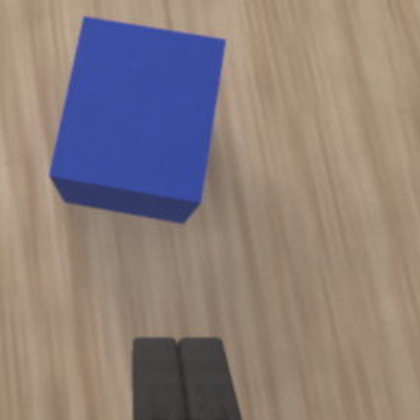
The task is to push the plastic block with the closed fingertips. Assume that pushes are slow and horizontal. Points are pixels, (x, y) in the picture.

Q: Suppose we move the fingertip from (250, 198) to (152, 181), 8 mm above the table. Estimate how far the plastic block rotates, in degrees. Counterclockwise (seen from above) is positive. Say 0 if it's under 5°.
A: -26
